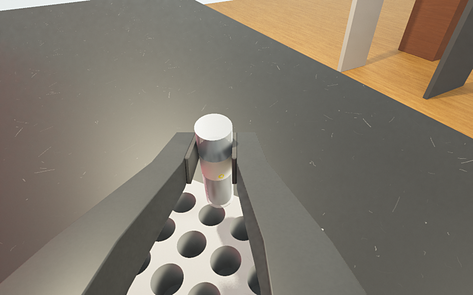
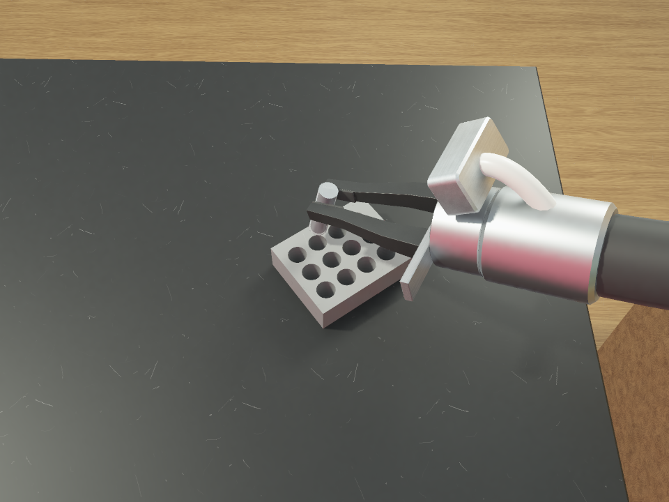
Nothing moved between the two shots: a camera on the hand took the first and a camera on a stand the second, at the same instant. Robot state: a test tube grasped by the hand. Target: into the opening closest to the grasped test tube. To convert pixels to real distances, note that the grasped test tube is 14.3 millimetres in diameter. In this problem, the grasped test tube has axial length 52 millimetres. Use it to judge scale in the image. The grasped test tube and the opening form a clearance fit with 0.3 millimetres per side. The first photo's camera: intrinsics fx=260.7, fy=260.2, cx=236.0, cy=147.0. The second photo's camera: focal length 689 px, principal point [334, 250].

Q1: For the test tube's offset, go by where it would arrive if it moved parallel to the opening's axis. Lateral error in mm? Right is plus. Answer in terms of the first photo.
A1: 5.6 mm

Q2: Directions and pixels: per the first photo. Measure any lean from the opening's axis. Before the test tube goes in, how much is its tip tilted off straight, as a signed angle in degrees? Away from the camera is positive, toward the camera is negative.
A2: +9°

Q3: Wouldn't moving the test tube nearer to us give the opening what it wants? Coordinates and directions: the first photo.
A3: Yes
